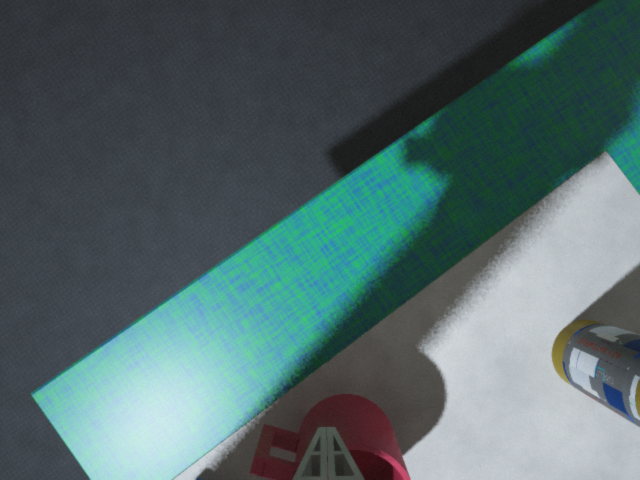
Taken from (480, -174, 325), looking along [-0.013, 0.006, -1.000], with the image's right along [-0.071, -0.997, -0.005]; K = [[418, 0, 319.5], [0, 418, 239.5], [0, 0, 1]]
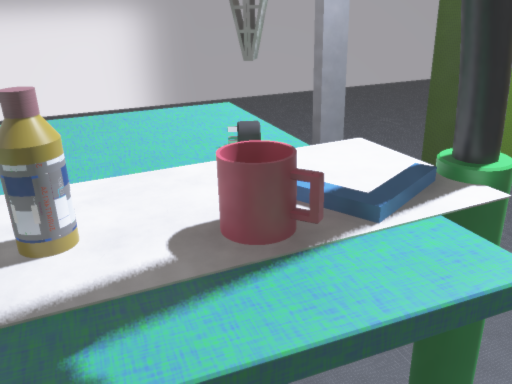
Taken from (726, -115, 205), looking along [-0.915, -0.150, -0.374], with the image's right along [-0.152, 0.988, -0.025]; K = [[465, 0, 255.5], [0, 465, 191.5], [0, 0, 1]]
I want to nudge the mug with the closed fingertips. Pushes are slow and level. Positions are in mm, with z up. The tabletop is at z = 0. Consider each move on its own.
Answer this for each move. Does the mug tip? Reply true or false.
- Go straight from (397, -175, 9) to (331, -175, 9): false
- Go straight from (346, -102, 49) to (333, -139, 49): false
